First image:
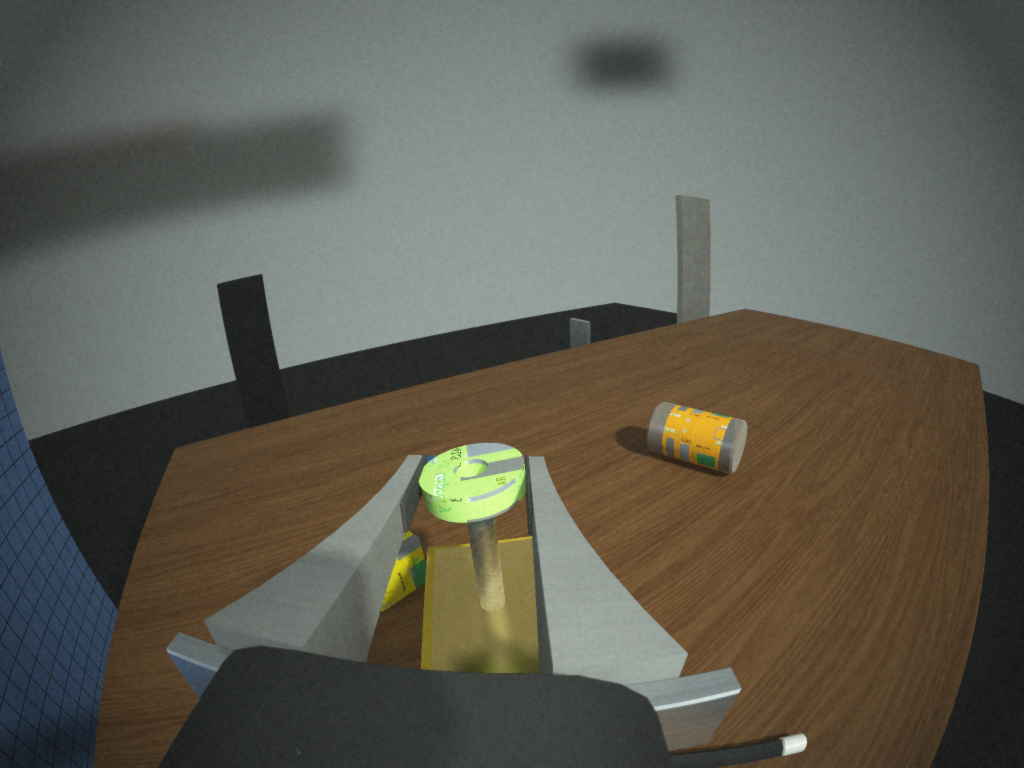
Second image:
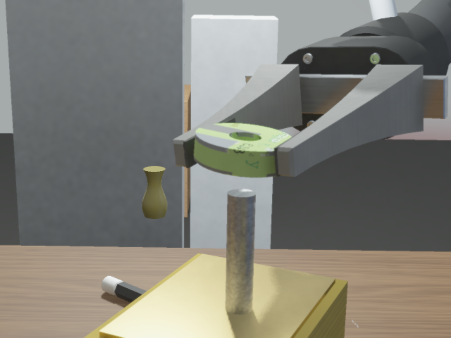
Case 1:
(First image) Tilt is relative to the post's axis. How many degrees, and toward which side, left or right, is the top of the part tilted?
5 degrees, left

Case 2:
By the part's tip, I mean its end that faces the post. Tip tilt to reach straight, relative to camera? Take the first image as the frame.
2° away from the camera.

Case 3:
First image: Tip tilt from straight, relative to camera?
2° toward the camera.

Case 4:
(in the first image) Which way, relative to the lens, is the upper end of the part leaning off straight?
Away from the lens
